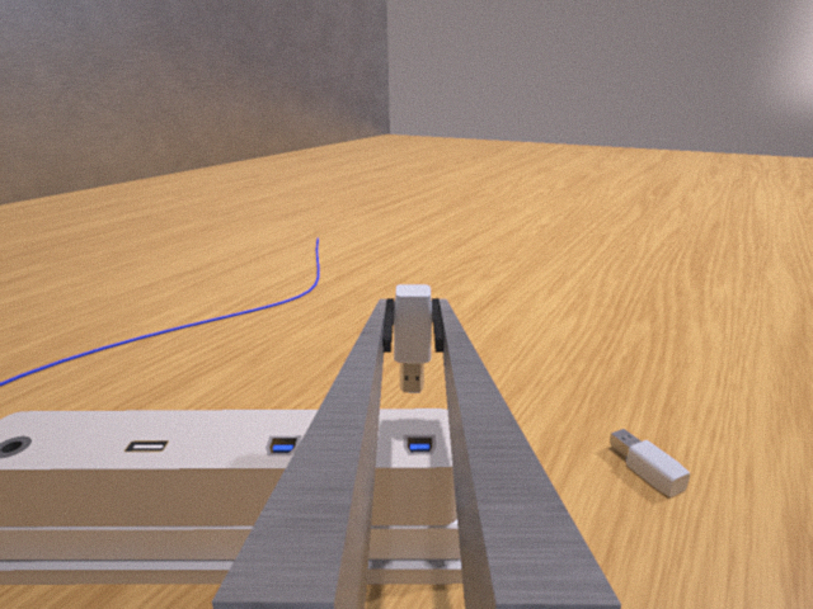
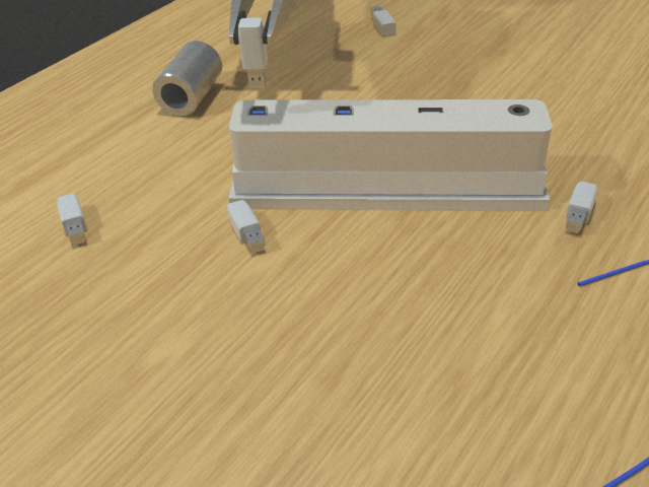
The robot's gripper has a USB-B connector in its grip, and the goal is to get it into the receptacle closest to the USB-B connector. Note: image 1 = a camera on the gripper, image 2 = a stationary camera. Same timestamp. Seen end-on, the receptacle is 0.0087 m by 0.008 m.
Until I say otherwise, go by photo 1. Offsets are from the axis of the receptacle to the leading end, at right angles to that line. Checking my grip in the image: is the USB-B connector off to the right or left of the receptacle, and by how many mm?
Left, 2.6 mm
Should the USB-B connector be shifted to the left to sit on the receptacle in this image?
No
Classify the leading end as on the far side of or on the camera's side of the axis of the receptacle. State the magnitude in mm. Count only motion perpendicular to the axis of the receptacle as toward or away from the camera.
far side, 5.9 mm
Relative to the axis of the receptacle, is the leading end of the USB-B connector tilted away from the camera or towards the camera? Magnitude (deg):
towards, 2°
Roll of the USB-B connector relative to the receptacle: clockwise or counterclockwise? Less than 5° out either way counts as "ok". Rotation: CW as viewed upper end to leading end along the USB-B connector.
ok
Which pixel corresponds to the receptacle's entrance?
(419, 444)
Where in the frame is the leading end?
(411, 387)
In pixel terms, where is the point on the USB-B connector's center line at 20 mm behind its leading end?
(412, 333)
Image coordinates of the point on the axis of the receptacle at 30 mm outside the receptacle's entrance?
(419, 367)
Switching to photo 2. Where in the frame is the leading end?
(258, 85)
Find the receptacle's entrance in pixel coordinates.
(258, 110)
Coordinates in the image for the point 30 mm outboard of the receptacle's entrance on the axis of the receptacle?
(252, 59)
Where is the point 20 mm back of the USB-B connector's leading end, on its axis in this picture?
(253, 49)
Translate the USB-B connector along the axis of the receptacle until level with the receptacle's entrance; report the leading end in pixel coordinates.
(261, 116)
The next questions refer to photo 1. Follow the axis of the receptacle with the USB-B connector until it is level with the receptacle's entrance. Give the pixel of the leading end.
(412, 433)
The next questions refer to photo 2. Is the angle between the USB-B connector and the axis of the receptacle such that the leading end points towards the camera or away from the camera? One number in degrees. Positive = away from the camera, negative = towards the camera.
1
